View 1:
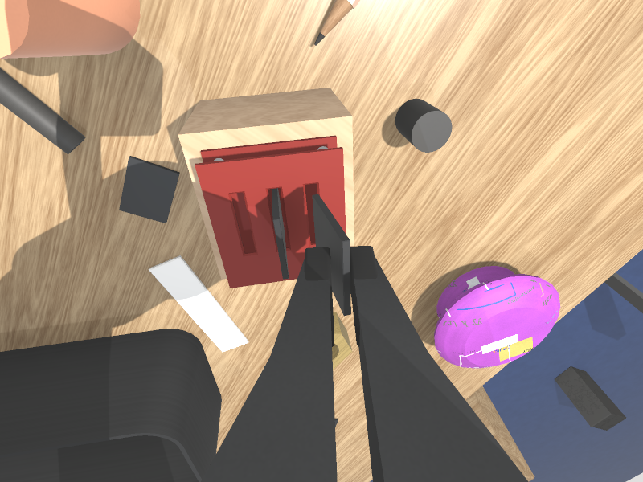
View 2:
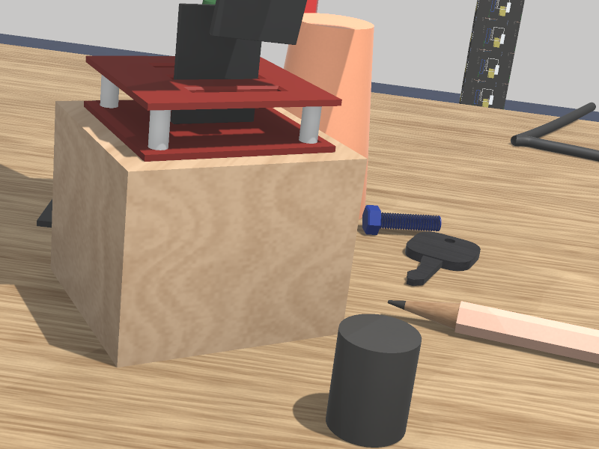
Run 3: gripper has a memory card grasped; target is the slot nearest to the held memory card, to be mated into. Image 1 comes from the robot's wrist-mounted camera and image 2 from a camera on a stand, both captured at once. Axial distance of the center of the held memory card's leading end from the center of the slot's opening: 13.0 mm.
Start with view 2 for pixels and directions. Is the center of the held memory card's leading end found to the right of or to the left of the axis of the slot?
right
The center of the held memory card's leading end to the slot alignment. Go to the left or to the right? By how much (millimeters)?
3.0 mm left
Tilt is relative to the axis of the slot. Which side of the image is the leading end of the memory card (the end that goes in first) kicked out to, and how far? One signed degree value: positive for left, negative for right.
7°
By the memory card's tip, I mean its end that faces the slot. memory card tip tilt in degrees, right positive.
-7
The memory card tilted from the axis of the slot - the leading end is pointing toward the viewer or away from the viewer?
away
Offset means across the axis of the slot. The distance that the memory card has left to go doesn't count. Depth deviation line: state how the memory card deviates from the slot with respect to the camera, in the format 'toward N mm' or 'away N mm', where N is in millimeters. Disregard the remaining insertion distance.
away 1.6 mm
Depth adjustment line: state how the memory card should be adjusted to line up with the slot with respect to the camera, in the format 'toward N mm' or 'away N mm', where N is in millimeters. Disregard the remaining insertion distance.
toward 1.6 mm
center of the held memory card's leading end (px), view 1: (317, 227)
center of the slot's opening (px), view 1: (313, 216)
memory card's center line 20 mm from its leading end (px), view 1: (334, 257)
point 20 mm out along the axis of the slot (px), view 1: (321, 247)
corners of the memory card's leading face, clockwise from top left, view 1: (312, 194), (318, 193), (322, 256), (316, 257)
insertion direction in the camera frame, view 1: [-0.14, -0.56, 0.82]
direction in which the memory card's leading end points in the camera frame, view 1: [-0.25, -0.47, 0.85]
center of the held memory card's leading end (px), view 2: (253, 39)
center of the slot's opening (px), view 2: (236, 89)
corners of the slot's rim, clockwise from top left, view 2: (186, 87), (277, 86), (285, 90), (193, 91)
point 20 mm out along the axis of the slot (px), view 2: (244, 12)
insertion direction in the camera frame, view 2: [-0.11, 0.93, 0.35]
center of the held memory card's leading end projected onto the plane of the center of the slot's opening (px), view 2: (248, 88)
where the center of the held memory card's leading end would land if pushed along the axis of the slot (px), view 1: (312, 209)
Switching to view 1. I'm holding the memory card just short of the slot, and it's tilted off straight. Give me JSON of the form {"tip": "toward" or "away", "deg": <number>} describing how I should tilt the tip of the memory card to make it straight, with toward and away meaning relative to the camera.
{"tip": "toward", "deg": 4}
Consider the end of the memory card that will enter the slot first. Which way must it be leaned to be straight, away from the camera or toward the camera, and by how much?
Toward the camera, 4°
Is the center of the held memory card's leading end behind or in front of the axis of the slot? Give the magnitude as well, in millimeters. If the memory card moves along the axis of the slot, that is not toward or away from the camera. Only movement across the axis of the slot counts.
3.4 mm in front
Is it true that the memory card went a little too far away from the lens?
No
